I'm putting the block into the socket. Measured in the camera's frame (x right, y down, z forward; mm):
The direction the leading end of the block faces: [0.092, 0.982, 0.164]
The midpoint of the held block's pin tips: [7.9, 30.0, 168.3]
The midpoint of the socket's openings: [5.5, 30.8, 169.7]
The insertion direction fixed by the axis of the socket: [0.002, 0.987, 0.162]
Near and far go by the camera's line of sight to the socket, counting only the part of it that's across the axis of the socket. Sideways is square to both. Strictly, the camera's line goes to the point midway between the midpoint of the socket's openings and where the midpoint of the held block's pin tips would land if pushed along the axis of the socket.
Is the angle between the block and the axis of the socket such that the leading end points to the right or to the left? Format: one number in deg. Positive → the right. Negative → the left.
5
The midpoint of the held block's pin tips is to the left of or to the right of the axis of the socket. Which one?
right
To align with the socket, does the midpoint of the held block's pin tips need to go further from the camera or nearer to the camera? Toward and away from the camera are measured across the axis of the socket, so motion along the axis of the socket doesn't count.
further
